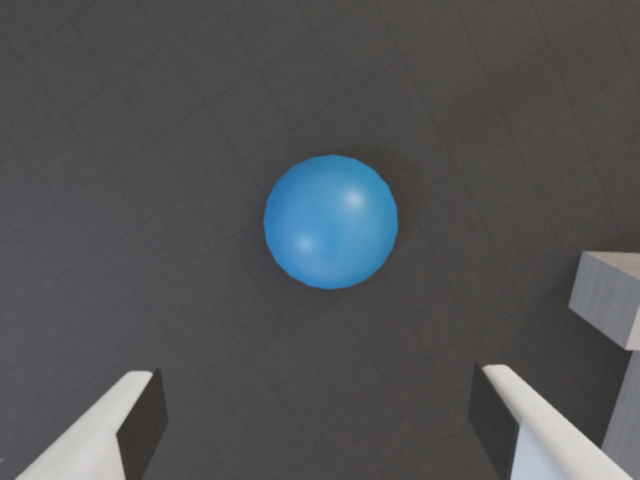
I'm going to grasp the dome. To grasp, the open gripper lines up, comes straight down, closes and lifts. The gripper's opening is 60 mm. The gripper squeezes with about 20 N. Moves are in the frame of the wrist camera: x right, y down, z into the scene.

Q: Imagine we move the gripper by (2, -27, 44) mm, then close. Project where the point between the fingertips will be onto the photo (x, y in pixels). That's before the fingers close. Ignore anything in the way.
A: (326, 250)

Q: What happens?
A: The fingers miss it, and close on air.
